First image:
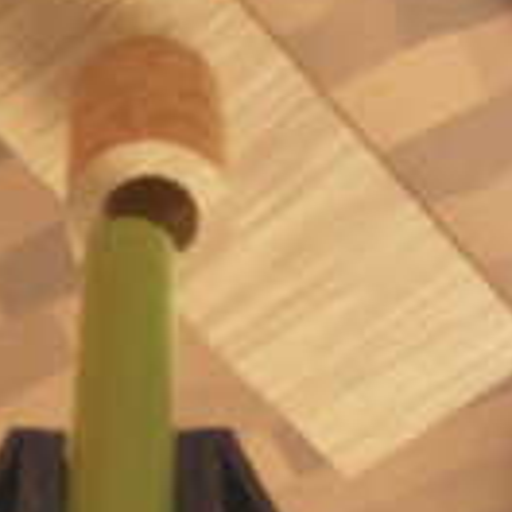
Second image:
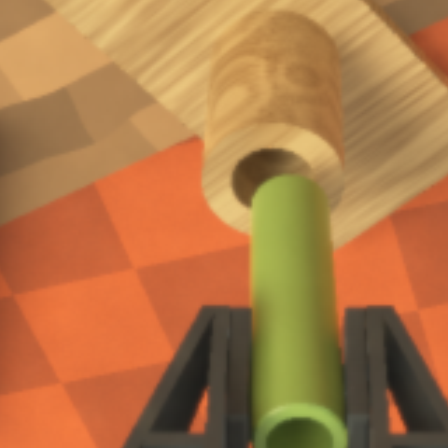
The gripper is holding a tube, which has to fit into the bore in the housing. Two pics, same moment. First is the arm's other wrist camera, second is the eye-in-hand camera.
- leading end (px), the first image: (129, 256)
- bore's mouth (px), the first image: (149, 219)
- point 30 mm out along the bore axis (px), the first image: (153, 365)
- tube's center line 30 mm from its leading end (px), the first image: (122, 439)
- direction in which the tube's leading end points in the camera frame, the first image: [0.02, -0.71, 0.71]
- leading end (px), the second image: (290, 208)
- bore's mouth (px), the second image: (273, 182)
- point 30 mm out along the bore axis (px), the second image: (270, 329)
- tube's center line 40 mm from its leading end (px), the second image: (297, 393)
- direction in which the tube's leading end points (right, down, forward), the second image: [-0.02, -0.60, 0.80]
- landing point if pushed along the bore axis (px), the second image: (290, 177)
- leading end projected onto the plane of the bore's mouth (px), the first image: (128, 225)
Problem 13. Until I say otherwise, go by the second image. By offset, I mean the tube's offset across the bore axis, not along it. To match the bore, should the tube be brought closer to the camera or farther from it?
Farther
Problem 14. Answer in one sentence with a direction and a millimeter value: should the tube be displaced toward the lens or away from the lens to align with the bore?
It should be displaced 1 mm away from the lens.
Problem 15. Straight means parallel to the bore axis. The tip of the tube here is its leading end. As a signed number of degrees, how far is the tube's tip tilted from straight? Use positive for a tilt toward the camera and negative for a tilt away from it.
-7°
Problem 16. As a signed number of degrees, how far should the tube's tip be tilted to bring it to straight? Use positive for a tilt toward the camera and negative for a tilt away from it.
+7°
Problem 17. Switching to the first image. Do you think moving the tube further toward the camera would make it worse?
No
